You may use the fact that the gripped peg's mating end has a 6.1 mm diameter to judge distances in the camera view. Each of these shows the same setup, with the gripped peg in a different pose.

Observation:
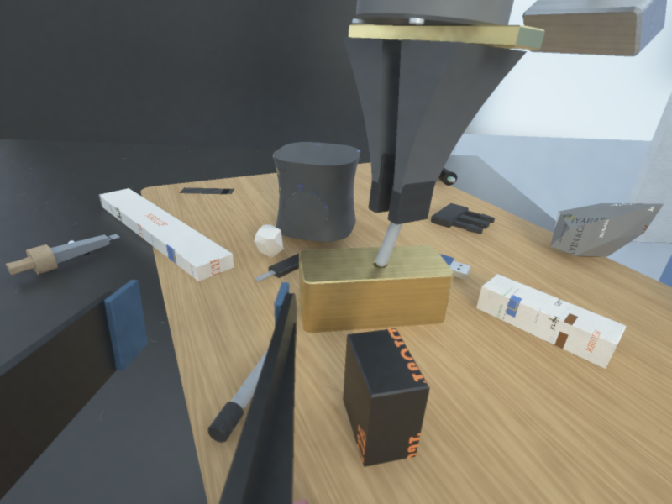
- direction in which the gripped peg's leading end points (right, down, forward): [-0.32, 0.90, 0.29]

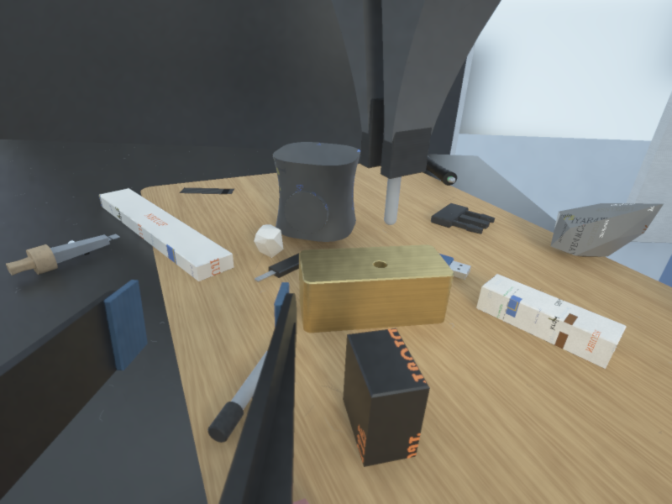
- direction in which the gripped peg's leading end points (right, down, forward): [-0.02, 0.86, 0.51]

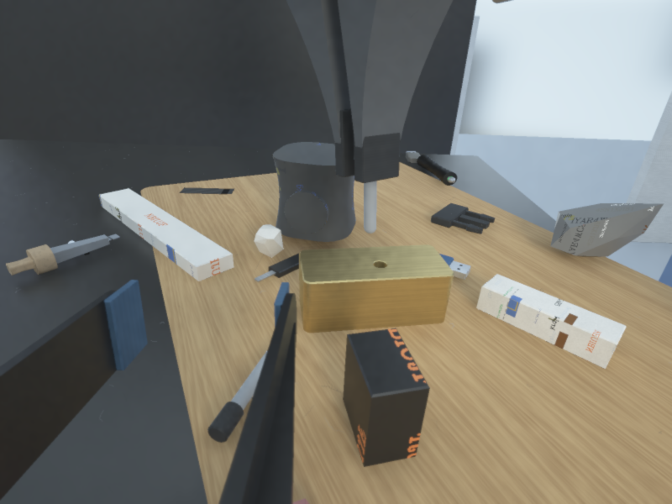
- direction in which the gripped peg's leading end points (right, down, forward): [0.03, 0.92, 0.39]

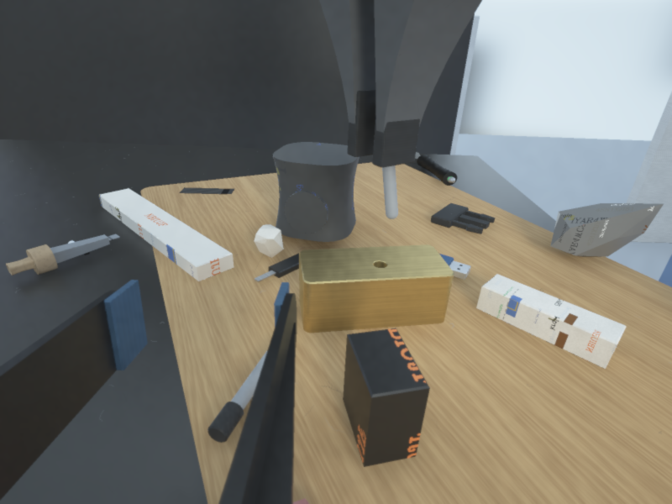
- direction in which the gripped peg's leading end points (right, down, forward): [0.11, 0.95, 0.28]

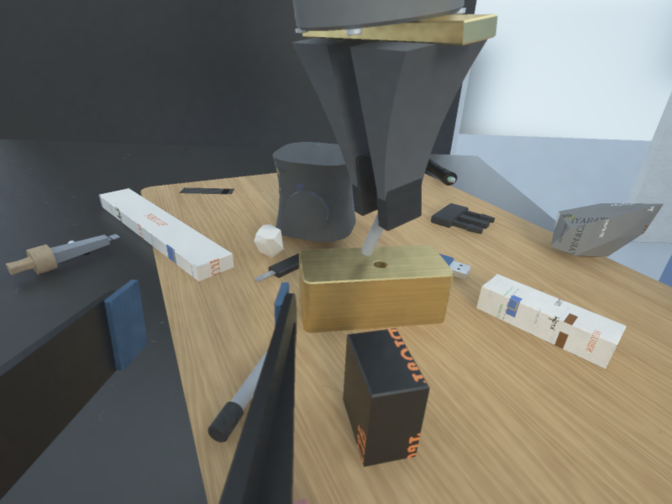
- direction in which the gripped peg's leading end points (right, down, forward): [-0.30, 0.75, 0.59]

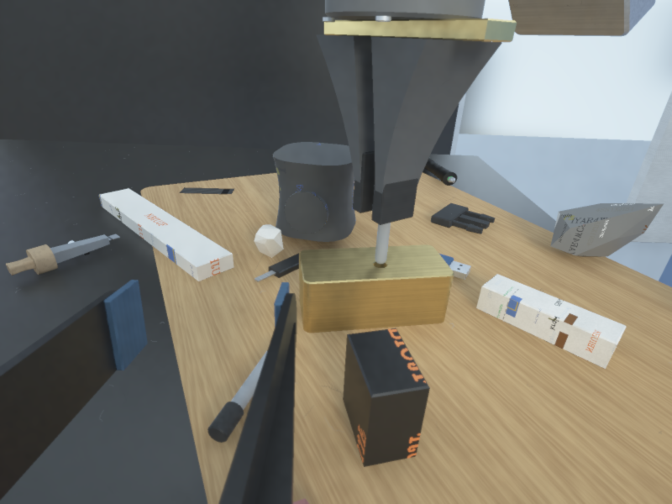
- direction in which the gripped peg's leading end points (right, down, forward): [-0.04, 0.88, 0.48]

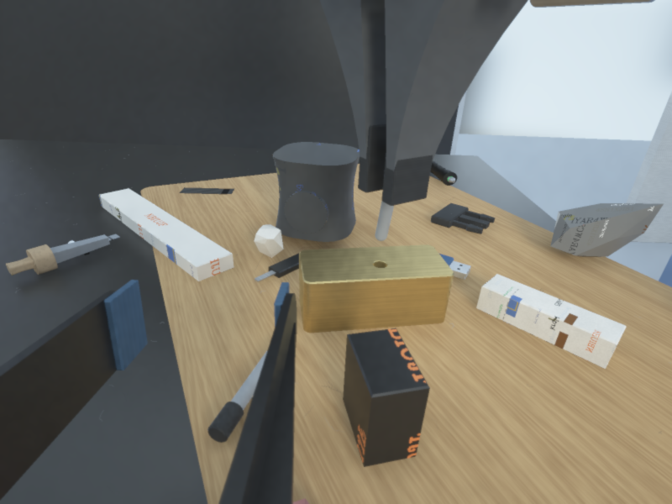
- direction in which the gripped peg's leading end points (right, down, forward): [-0.10, 0.77, 0.64]

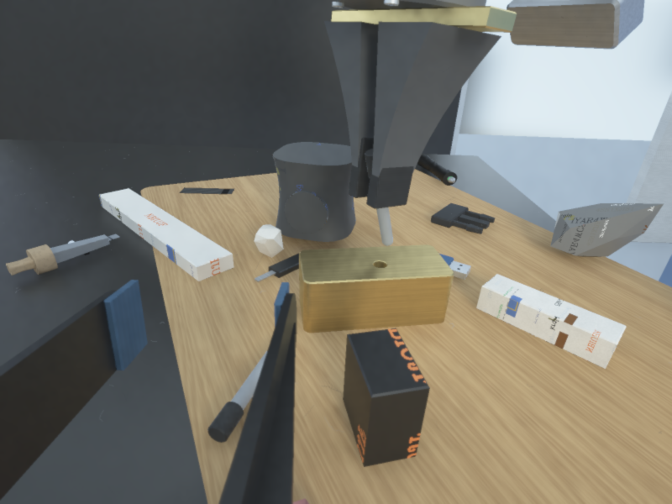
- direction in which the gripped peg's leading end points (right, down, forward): [0.20, 0.80, 0.57]
